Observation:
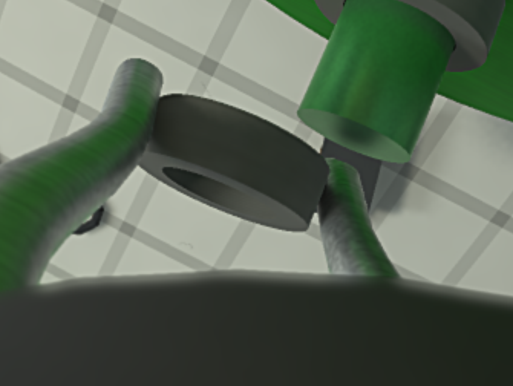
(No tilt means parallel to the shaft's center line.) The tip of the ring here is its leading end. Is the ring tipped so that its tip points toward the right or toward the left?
Its tip points toward the left.

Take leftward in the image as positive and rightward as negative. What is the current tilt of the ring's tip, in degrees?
2°

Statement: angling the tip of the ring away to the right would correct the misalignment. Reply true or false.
true

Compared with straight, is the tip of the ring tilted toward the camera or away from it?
The tip is tilted 5° away from the camera.

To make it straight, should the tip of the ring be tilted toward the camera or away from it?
The tip should be tilted 5° toward the camera.

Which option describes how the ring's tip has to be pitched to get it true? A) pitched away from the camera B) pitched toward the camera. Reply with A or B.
B

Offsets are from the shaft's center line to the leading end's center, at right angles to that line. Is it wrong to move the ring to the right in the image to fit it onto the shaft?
No

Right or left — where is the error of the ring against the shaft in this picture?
Left

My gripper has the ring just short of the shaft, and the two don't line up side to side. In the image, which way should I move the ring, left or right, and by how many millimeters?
Right, 15.5 mm

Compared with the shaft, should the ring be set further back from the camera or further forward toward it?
Further forward

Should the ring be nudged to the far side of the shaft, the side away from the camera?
No
